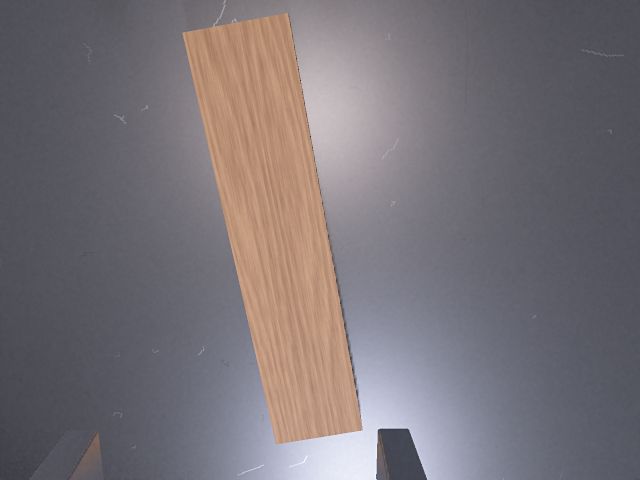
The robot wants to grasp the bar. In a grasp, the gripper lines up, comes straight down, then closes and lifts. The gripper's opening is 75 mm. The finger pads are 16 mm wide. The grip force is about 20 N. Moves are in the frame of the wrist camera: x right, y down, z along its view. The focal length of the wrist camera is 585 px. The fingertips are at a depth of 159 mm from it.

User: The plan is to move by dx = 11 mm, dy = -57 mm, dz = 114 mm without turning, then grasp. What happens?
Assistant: It's held firmly, and lifts cleanly.
